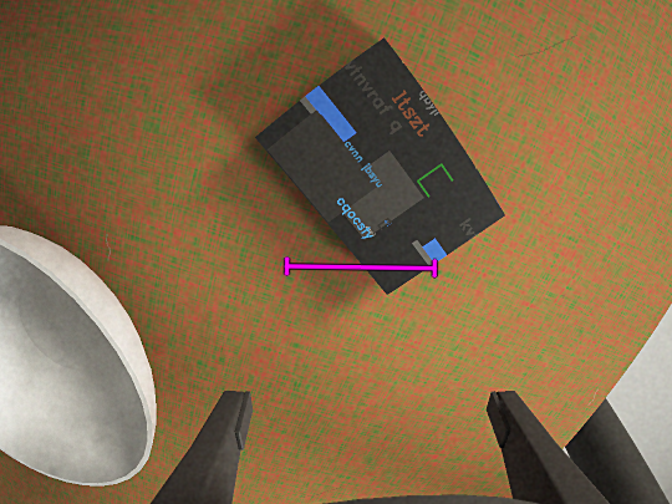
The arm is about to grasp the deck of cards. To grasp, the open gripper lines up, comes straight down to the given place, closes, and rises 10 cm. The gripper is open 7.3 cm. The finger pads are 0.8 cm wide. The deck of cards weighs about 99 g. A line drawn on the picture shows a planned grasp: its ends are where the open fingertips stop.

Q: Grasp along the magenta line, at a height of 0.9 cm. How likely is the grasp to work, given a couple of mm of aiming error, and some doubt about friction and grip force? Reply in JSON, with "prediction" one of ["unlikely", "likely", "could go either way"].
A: {"prediction": "unlikely"}
